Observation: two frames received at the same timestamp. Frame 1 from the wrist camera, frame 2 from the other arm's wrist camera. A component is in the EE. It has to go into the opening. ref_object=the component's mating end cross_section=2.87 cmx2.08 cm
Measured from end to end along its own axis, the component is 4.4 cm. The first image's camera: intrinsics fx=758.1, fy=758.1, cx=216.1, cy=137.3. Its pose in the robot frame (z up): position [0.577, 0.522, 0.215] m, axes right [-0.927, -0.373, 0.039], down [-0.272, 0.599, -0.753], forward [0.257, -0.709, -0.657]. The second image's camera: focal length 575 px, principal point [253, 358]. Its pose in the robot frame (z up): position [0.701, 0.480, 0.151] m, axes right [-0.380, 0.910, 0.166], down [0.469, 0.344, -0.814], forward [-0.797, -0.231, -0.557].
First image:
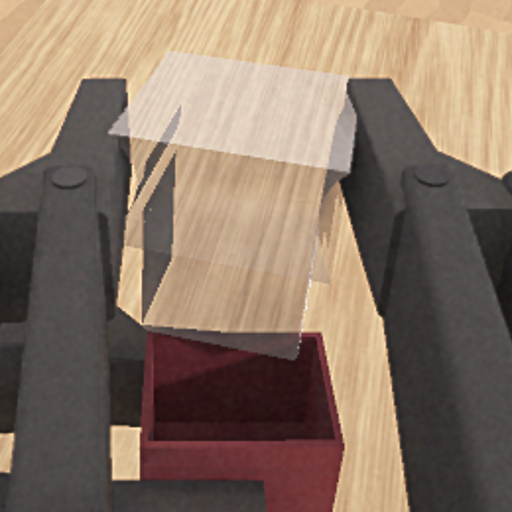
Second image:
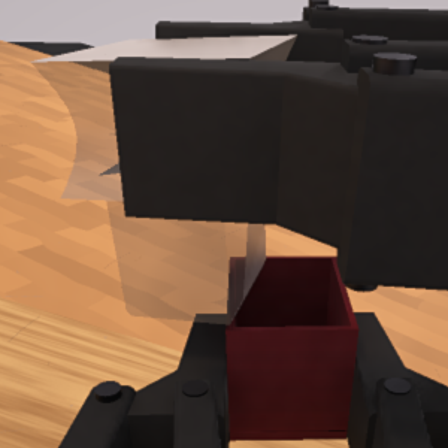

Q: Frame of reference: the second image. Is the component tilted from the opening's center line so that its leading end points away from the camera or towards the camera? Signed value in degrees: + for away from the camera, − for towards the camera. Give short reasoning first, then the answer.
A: If it were straight, the component would be seen about 63° from end-on
It's seen about 64° from end-on
Its tail end leans 64 - 63 = 1° away from the camera, so its leading end points towards the camera
=> -1

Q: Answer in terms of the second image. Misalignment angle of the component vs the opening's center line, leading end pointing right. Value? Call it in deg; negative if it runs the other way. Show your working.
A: Leading end at [202, 288]
30 mm back along its center line: [187, 137]
If it were straight, that would be at [193, 138]
The difference has a component of 5.8 px left
At about 5.6 px/mm, that's 5.8 / 5.6 = 1.0 mm
Its tail end leans asin(1.0 / 30) = 2° that way, so its leading end points right
=> 2

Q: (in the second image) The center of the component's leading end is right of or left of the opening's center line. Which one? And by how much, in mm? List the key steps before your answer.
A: Leading end at [202, 288], opening at [287, 289]
Gap along the axis ≈ 0.7 mm
Pushed straight in, it lands at [202, 291]
Its miss has a component of 84.7 px left
Scale that way ≈ 4.78 px/mm
Offset = 84.7 / 4.78 = 17.7 mm
=> Left, 17.7 mm

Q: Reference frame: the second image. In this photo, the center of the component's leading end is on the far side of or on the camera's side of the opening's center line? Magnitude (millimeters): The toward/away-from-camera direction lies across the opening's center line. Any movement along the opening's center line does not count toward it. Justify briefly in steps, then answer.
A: The second image: leading end at [202, 288], opening at [287, 289]
The first image: leading end at [229, 309], opening at [238, 385]
Let g be the gap along the axis, d the offset away from the second image's camera, and s the offset to the right in the second image
s ≈ -17.7 mm
In the second image it looks -0.3 mm out along the axis: 0.89 g + 0.46 d + 0.04 s = -0.3
In the first image it looks -2.8 mm across the axis (right is positive): 0.99 d + 0.12 s = -2.8
Solving: g = 0.8 mm, d = -0.7 mm
=> Camera's side, 0.7 mm

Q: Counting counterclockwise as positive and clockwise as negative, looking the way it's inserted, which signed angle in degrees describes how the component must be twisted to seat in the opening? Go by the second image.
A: 15°

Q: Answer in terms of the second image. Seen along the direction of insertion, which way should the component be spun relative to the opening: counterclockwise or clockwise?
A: It should be spun counterclockwise.

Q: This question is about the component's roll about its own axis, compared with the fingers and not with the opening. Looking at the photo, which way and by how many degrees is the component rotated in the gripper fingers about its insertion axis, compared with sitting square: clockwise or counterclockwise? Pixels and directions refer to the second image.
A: clockwise, 15°
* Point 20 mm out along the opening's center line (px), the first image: [244, 299]
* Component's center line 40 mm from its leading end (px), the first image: [244, 126]
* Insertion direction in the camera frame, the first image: [-0.03, 0.85, 0.52]
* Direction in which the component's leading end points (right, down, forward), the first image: [-0.06, 0.87, 0.49]
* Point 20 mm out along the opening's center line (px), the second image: [290, 195]
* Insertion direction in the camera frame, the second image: [0.00, 0.82, 0.57]
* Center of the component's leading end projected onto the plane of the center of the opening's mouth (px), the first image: [229, 311]

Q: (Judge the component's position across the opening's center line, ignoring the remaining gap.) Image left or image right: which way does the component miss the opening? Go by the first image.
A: Image left
